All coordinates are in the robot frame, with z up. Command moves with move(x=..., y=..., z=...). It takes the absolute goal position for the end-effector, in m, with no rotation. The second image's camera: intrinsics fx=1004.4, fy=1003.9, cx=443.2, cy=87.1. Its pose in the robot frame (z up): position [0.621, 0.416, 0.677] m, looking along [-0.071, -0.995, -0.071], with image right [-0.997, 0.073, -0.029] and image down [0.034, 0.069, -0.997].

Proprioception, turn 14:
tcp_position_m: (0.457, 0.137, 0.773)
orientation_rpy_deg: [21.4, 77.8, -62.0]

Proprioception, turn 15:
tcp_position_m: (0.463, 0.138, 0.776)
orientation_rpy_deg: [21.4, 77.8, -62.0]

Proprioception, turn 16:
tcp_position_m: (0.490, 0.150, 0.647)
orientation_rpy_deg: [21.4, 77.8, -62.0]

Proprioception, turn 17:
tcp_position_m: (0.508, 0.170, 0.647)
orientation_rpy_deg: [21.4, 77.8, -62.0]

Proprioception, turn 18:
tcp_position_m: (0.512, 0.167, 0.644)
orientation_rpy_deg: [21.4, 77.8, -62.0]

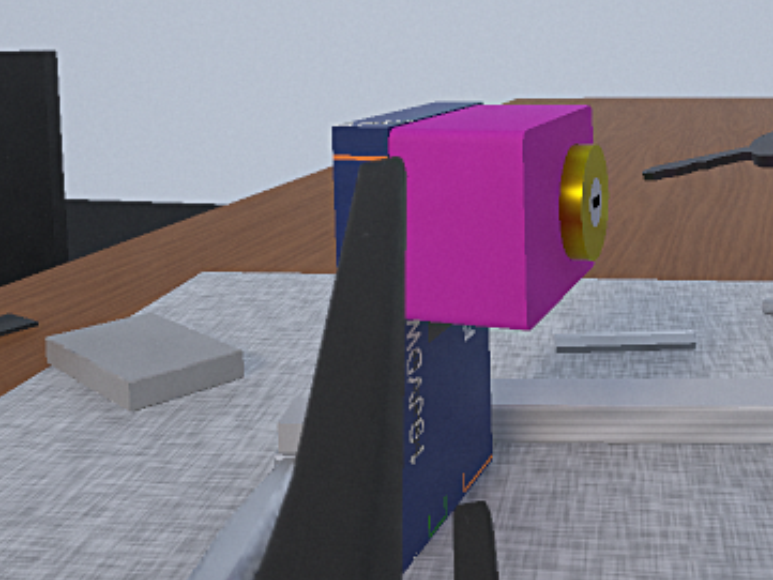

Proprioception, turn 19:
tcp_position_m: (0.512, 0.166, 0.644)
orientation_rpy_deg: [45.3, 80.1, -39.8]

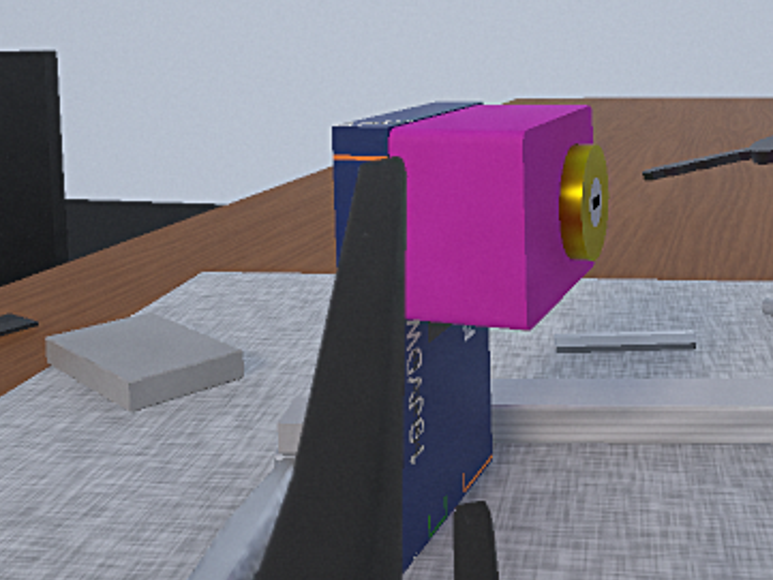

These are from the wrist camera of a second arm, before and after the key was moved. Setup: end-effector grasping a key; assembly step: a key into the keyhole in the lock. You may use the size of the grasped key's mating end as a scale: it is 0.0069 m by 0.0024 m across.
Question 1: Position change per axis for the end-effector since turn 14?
(0.055, 0.029, -0.129)

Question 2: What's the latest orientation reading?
[45.3, 80.1, -39.8]
